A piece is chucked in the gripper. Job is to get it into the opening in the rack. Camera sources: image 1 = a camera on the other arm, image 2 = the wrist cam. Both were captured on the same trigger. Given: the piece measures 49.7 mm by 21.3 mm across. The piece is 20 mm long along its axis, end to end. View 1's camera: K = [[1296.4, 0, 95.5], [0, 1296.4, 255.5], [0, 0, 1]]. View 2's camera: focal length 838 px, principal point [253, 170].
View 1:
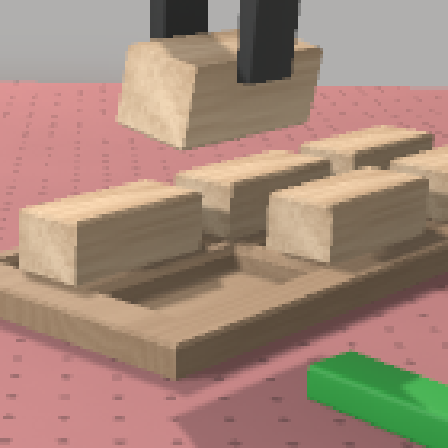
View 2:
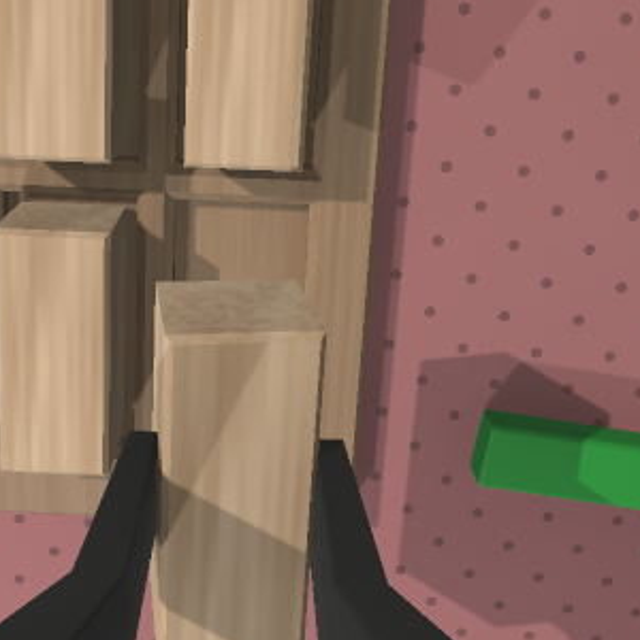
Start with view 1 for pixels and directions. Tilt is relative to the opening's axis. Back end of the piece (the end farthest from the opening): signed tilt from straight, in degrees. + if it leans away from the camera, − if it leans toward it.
-7°

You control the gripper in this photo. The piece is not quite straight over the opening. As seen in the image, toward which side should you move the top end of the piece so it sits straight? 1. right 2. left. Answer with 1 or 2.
2

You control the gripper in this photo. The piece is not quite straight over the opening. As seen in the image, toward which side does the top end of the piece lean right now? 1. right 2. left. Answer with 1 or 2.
1

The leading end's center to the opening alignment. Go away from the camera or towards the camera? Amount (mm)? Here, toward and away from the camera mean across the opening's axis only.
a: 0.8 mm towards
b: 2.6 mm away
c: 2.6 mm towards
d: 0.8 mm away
c
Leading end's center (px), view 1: [215, 124]
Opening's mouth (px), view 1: [210, 277]
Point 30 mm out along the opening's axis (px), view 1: [214, 162]
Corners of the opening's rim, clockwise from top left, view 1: [96, 289], [235, 246], [316, 267], [179, 314]
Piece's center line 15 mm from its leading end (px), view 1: [225, 66]
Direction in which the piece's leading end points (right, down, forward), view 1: [-0.14, 0.90, 0.41]
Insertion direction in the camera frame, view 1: [-0.01, 0.96, 0.28]
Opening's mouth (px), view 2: [236, 334]
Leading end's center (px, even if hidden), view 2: [219, 425]
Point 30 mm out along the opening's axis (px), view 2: [232, 408]
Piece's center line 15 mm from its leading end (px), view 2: [234, 481]
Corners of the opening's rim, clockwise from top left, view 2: [173, 201], [310, 207], [294, 458], [167, 453]
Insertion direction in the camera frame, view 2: [0.00, -0.22, 0.97]
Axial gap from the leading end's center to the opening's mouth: 39.1 mm
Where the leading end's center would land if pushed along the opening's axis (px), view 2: [228, 325]
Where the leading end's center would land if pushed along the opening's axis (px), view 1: [209, 274]

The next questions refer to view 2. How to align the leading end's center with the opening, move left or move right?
Right

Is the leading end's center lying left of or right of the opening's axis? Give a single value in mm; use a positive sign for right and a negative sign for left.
-1.9
